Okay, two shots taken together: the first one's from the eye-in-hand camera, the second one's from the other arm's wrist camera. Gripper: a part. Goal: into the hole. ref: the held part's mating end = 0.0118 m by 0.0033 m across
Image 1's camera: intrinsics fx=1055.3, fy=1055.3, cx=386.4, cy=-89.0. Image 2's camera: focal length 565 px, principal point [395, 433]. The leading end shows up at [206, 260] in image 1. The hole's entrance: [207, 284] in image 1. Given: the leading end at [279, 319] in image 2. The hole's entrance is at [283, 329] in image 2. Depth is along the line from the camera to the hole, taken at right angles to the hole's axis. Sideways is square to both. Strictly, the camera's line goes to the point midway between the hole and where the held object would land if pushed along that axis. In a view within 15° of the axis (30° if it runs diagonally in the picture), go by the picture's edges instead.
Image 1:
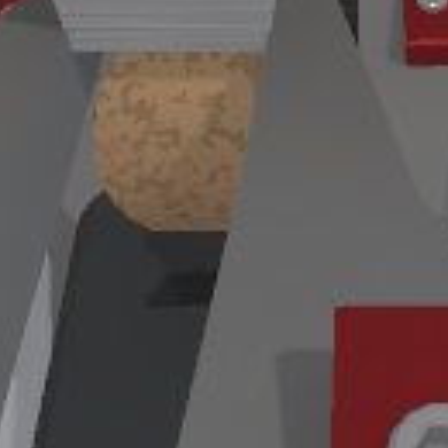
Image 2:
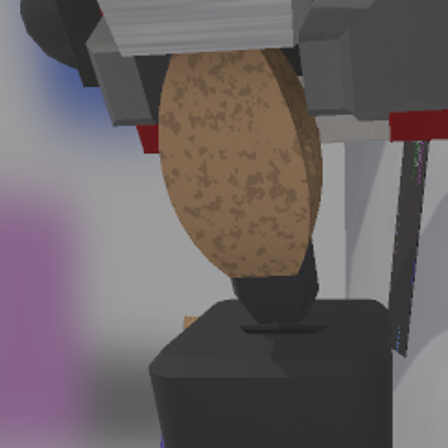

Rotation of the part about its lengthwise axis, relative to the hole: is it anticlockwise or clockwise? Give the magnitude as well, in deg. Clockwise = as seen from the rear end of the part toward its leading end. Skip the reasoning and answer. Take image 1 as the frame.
clockwise, 1 deg

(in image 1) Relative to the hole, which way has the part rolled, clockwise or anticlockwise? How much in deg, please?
clockwise, 1 deg

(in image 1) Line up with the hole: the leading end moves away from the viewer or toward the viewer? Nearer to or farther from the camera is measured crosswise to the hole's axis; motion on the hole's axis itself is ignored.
toward

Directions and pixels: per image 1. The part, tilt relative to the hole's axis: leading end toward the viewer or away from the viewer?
toward

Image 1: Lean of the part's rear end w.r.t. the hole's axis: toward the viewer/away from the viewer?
away

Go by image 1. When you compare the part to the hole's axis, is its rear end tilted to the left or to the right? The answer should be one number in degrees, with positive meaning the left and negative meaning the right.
-7

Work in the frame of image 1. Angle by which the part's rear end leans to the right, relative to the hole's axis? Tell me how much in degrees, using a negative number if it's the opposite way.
7

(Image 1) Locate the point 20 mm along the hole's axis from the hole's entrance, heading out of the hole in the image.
[177, 174]

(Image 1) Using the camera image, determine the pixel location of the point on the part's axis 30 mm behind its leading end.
[184, 23]

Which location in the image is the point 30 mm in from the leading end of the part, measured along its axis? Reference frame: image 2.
[228, 63]

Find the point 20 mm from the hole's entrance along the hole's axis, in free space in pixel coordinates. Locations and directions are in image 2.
[269, 176]

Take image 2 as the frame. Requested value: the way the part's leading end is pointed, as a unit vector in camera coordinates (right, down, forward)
[0.05, 0.77, 0.64]

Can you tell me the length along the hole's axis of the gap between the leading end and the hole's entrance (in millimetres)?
2.0 mm

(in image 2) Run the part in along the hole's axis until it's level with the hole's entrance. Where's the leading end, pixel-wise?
[280, 332]

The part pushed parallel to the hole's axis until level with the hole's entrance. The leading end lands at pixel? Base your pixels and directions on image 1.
[209, 269]

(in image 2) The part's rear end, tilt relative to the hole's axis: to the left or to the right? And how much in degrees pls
left, 5 deg

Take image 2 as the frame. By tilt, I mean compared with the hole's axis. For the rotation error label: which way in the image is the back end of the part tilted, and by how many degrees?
Left, 5°

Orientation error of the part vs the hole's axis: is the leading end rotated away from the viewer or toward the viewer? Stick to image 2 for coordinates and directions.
away

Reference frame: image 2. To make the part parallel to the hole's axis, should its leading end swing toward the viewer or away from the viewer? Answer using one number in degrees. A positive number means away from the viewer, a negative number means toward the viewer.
-12
